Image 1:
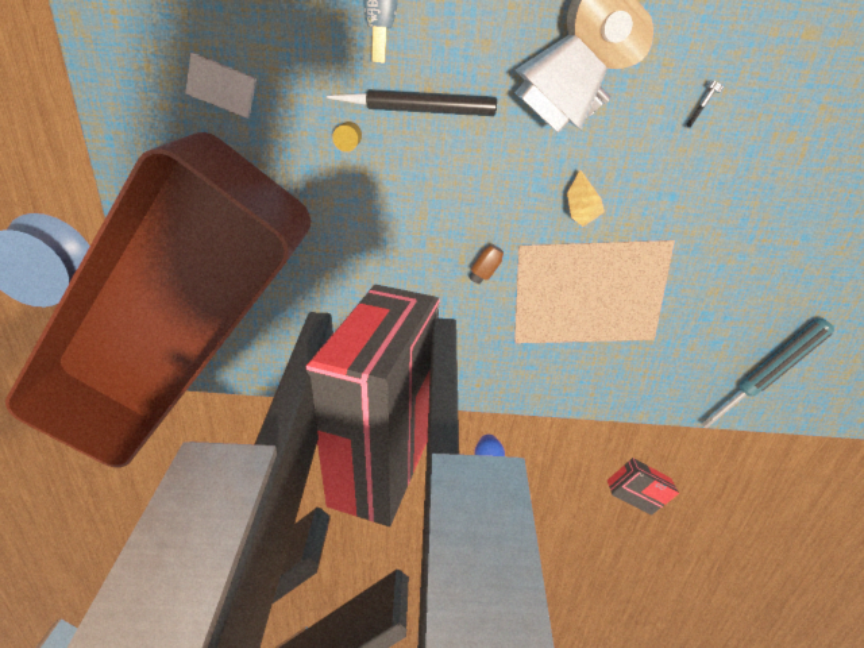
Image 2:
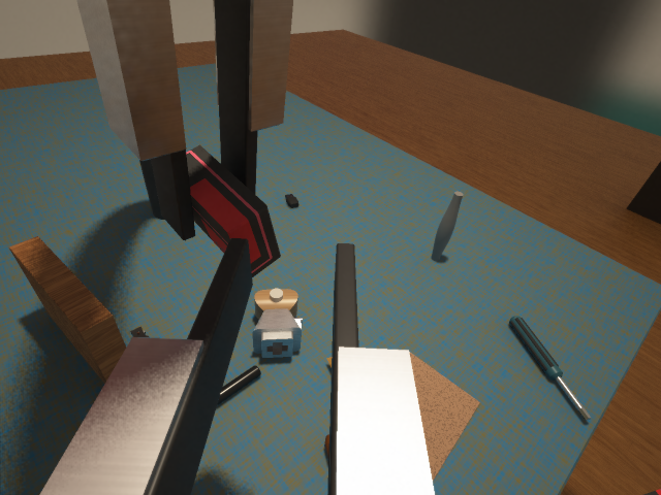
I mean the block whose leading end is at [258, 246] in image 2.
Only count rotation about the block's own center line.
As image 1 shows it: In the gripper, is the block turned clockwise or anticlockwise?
Clockwise

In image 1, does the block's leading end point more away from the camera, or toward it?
Away

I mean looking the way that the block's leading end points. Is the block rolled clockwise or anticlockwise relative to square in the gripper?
Clockwise

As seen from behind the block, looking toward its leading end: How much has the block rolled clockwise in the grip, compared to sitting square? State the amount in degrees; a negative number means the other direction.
16
